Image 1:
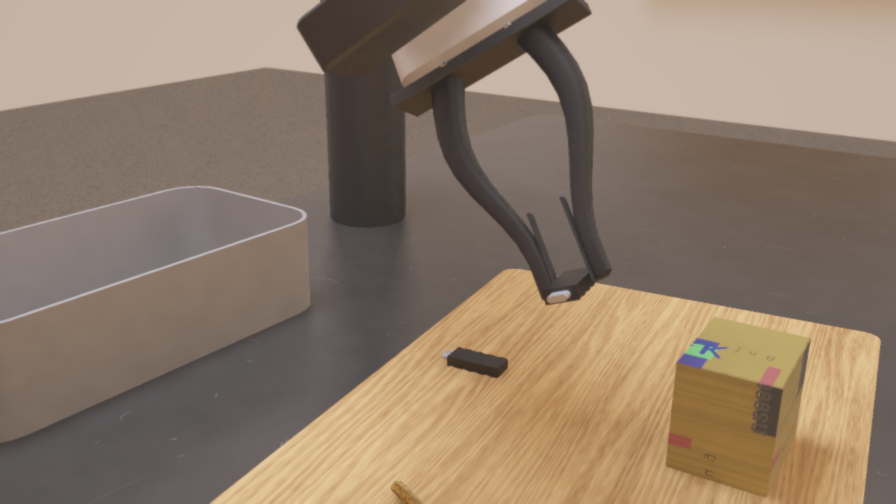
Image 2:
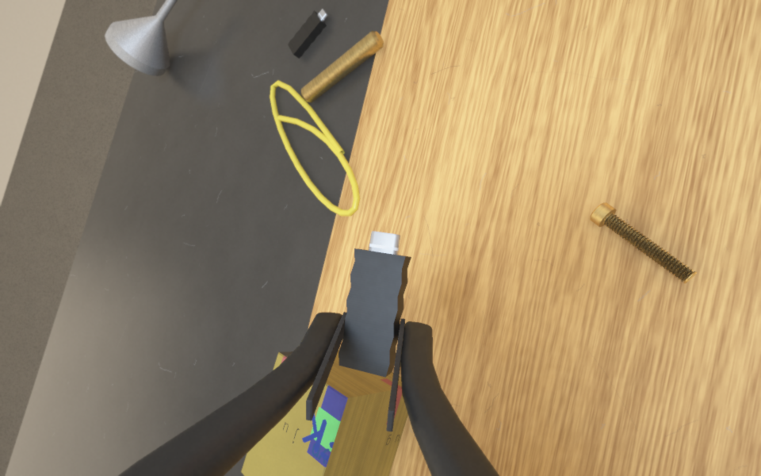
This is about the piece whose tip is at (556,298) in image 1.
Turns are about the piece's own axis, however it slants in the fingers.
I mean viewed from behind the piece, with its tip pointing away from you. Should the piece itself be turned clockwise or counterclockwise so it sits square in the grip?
clockwise

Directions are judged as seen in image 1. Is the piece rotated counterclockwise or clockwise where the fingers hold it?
clockwise

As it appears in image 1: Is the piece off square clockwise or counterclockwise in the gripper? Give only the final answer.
clockwise

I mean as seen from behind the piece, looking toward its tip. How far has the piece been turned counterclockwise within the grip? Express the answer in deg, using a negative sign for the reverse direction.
13.6
